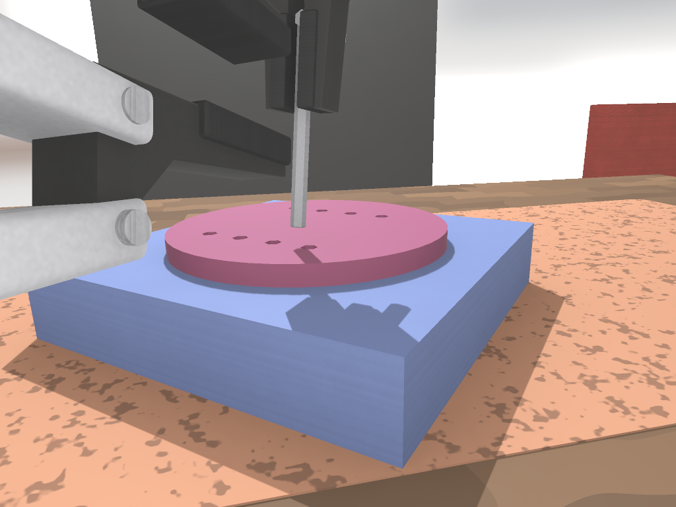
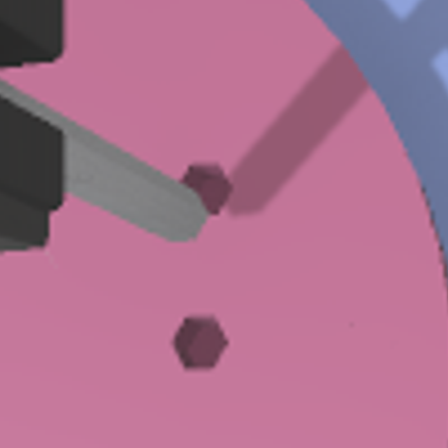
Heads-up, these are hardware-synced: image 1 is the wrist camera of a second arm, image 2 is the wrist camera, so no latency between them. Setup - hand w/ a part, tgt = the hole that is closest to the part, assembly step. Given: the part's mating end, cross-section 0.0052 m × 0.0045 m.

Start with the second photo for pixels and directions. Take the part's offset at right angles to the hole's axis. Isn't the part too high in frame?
No

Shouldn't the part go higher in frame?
Yes

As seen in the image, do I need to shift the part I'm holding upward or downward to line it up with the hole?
upward

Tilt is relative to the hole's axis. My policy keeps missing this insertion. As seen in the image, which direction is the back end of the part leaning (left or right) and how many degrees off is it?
Left, 8 degrees

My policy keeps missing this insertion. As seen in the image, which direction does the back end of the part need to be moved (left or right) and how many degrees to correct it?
Right, 8 degrees
